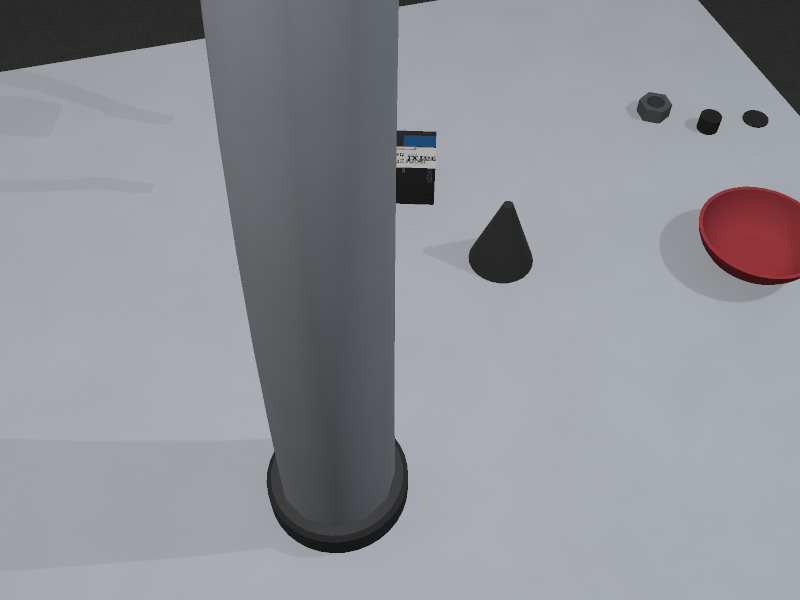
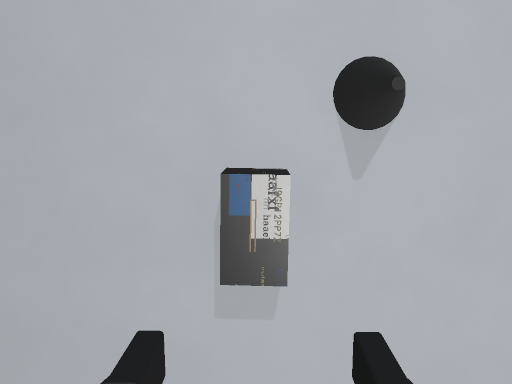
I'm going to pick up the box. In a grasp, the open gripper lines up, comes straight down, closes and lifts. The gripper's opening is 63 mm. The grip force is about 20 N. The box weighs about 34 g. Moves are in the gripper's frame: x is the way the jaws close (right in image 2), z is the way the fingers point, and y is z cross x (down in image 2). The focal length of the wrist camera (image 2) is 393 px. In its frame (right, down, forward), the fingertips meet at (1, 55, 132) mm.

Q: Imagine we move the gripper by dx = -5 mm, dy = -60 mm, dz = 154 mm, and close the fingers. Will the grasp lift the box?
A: No
